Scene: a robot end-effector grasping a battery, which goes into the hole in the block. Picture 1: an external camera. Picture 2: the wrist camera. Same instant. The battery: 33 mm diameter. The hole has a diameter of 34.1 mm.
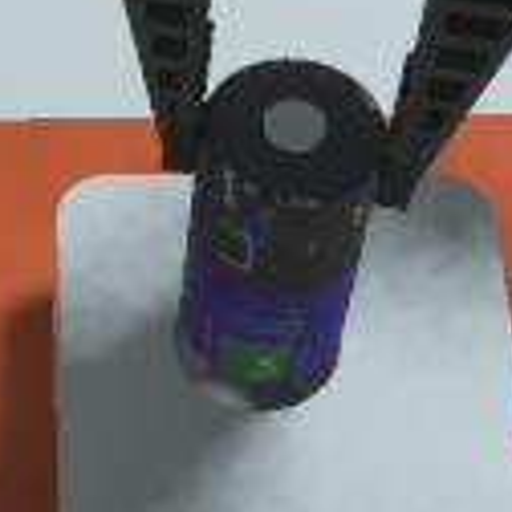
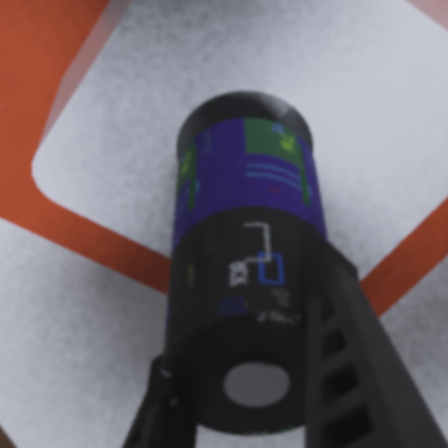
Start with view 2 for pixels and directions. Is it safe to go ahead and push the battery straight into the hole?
Yes. It's lined up and straight, so slide it straight in.
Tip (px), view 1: (261, 313)
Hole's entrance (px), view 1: (256, 339)
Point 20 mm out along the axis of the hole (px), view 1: (266, 285)
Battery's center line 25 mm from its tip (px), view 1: (273, 242)
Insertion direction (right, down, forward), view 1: [0.04, 0.56, 0.83]
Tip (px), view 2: (247, 176)
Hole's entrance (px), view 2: (245, 151)
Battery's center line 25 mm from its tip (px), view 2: (250, 245)
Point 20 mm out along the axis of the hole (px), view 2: (247, 199)
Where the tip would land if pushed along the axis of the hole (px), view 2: (246, 152)
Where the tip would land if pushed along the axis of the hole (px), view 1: (256, 341)

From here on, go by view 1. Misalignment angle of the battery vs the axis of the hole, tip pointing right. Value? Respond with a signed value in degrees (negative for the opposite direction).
0

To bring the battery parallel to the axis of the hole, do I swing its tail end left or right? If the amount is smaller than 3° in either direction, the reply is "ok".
ok
